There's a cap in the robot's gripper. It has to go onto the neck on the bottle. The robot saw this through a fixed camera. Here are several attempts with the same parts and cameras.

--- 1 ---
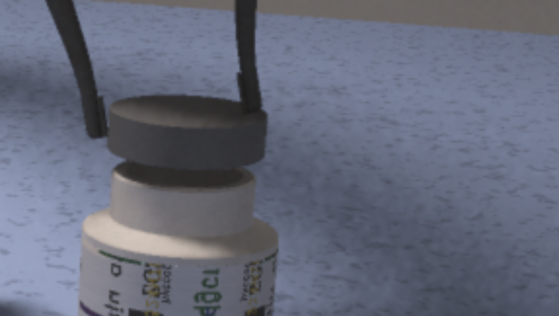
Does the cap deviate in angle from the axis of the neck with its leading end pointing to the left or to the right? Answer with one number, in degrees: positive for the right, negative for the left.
0
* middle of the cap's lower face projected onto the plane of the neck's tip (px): [183, 172]
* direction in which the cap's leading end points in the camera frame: [-0.01, 0.96, 0.28]

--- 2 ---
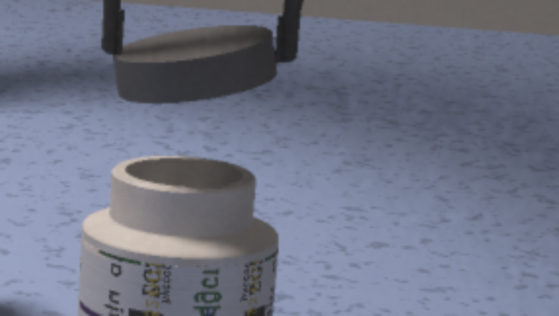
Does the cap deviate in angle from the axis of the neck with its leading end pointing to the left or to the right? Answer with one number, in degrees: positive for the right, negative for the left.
11
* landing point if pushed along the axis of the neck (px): [190, 172]
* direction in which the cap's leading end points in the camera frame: [0.17, 0.95, 0.26]

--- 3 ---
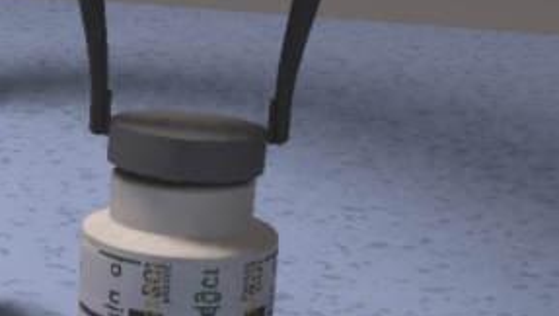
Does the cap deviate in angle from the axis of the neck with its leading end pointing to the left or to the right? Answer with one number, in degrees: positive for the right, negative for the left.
-2
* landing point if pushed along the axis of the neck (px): [184, 172]
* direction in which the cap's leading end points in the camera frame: [-0.05, 0.97, 0.25]

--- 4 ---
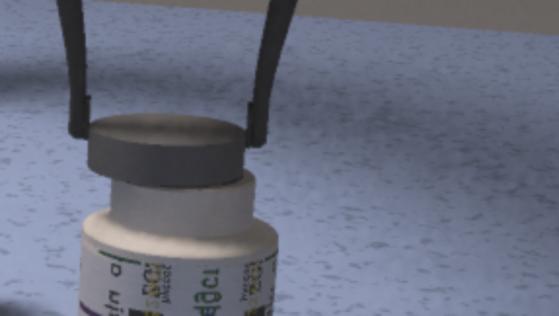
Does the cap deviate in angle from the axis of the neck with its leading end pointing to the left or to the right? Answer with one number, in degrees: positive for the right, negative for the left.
0
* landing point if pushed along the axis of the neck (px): [164, 169]
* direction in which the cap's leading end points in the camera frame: [-0.01, 0.97, 0.26]

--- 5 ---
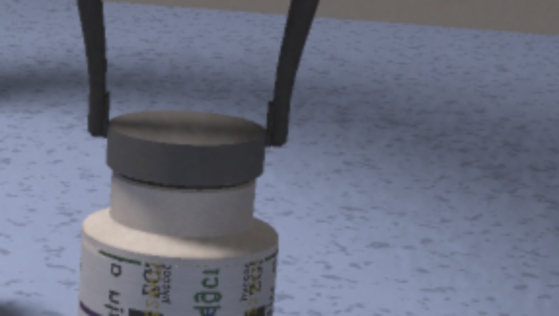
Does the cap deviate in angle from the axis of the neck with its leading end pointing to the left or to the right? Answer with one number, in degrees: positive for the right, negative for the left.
0
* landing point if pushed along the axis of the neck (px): [183, 172]
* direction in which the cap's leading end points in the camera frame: [-0.01, 0.96, 0.28]

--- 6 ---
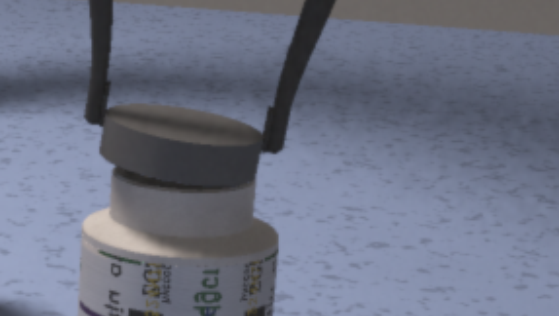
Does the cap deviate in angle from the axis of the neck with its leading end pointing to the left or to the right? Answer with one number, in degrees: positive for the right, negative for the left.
-6
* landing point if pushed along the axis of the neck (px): [176, 175]
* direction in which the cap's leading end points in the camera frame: [-0.12, 0.95, 0.29]

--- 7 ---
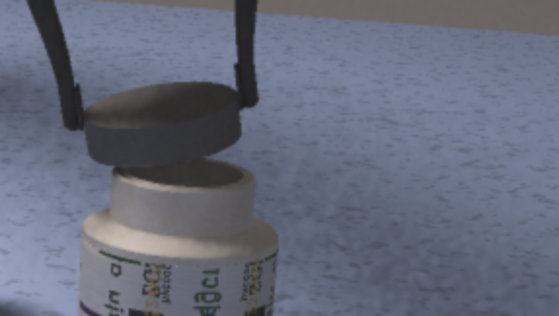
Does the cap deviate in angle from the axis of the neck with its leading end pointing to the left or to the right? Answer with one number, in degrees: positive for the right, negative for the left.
11
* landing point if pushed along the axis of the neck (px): [163, 163]
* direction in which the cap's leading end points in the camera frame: [0.19, 0.93, 0.31]

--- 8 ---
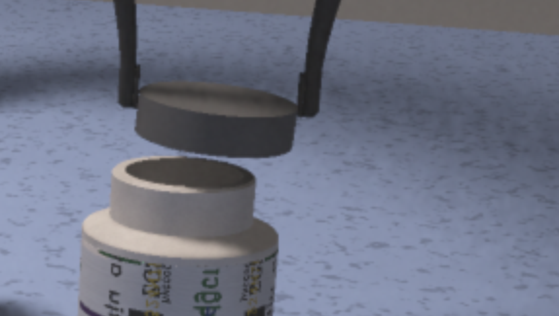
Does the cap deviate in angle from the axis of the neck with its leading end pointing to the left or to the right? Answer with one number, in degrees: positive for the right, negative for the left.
-4
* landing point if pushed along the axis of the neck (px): [210, 172]
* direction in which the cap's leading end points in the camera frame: [-0.07, 0.96, 0.29]
